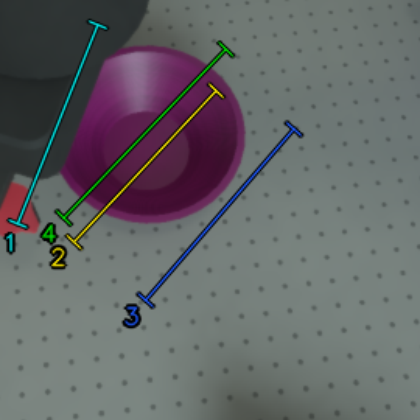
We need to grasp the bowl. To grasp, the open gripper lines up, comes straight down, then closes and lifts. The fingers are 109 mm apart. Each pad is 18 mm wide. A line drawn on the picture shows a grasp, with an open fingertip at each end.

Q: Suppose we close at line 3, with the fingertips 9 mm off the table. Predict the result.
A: It slips out as the fingers close.
